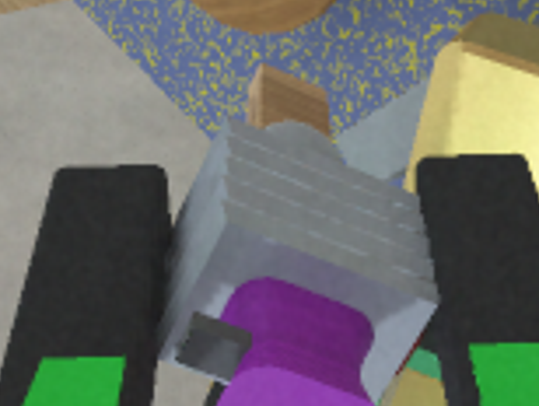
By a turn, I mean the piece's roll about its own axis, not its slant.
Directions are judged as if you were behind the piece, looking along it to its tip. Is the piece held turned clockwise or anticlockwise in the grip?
clockwise
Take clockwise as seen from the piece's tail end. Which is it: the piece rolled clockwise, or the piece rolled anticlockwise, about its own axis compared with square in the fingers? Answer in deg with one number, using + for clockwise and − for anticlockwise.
27
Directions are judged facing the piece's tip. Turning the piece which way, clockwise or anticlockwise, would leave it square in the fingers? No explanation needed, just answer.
clockwise
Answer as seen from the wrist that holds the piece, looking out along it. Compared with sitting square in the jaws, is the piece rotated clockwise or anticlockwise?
clockwise
